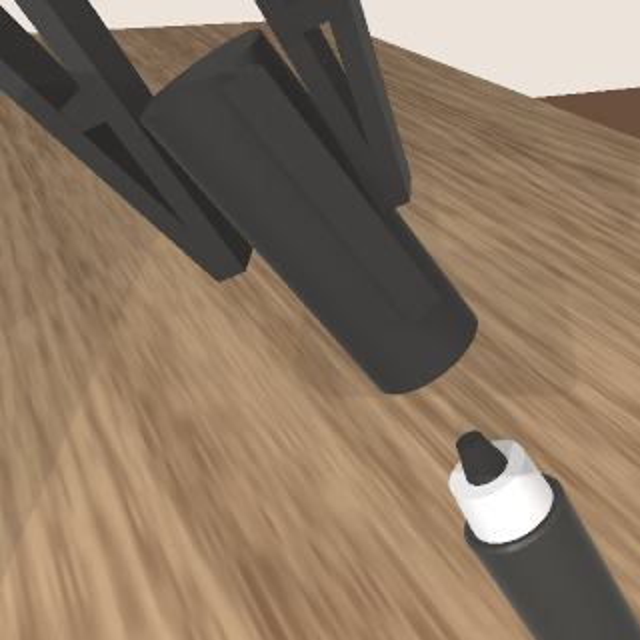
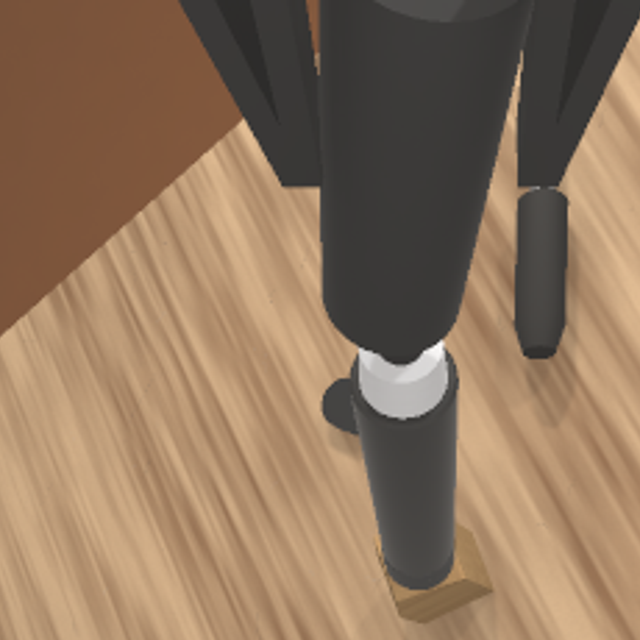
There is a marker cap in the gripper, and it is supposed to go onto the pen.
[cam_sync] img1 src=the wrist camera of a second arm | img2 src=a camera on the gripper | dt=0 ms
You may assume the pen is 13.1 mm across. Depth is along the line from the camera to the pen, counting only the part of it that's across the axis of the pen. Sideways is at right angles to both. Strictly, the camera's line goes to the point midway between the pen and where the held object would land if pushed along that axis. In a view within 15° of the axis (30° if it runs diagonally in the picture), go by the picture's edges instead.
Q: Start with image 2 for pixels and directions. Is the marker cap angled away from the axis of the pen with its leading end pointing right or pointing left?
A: left
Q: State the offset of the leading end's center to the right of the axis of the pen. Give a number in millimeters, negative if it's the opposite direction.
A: -0.6
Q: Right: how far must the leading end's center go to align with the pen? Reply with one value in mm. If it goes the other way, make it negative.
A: 0.6
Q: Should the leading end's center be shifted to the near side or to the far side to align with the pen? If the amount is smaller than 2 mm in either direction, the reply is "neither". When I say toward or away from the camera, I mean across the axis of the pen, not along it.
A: far side
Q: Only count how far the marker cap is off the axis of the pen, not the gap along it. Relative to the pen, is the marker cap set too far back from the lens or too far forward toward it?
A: Too far forward toward the lens, 5.0 mm.
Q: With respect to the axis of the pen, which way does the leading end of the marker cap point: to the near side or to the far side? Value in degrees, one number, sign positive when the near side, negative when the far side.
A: -1
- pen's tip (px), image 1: (468,440)
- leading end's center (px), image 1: (427,352)
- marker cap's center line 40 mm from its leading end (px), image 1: (212,89)
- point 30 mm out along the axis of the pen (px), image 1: (356,260)
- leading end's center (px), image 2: (391,294)
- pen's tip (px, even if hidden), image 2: (398,319)
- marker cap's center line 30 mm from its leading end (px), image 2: (416,73)
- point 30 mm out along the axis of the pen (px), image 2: (382,137)
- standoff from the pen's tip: 12.3 mm
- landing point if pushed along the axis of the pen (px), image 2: (397,353)
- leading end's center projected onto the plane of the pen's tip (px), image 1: (468,418)
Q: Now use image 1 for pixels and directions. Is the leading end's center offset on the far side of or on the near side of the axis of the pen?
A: far side
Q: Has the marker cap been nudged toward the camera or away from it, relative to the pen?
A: Away from it
